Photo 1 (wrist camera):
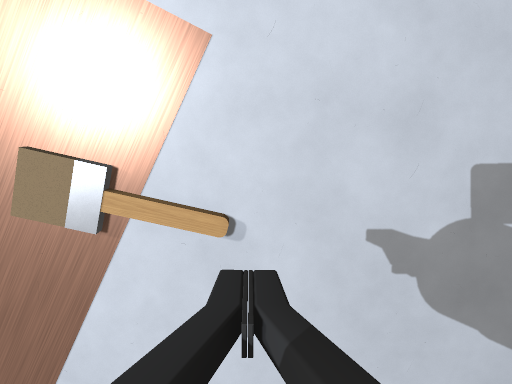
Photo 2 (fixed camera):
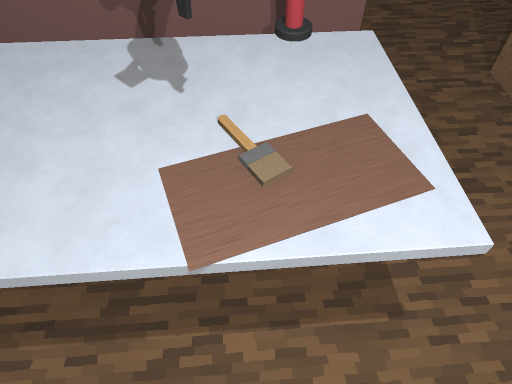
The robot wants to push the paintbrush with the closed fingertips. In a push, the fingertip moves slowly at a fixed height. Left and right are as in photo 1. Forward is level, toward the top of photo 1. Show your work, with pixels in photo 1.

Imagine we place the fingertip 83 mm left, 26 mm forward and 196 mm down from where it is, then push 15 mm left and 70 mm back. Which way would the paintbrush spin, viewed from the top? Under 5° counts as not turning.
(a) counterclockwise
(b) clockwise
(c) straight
Center of mass: (99, 198)
Path: (148, 155) to (135, 236)
Looking along the push, its line passes 34 mm left of the center of mass.
Pushing on the left turns it clockwise.
Answer: b
